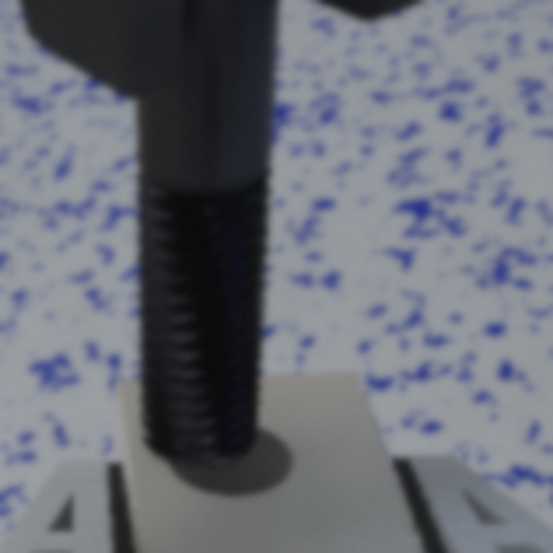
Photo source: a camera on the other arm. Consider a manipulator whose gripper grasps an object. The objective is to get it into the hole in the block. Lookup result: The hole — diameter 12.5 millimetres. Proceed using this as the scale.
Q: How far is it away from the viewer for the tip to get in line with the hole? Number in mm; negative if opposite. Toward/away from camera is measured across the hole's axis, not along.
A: -2.7

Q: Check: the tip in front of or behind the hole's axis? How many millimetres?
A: 2.7 mm behind

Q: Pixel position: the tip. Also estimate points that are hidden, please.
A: (199, 436)

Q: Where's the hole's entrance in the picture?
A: (229, 457)

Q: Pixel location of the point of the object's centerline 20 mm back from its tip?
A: (202, 258)

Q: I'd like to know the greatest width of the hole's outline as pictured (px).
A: 127

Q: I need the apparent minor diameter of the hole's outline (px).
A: 75

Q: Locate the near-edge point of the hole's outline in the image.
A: (227, 496)

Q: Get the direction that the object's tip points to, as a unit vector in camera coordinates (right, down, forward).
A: [0.05, 0.73, 0.68]

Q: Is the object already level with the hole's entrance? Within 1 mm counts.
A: Yes

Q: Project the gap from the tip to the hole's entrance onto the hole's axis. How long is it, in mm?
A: 0.4 mm

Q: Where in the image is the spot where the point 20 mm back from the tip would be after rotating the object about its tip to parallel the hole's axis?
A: (210, 255)

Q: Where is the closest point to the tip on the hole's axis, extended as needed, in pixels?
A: (230, 454)

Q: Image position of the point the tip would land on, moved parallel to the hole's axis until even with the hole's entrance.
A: (199, 439)

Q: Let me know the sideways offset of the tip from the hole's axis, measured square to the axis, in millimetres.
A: 4.2
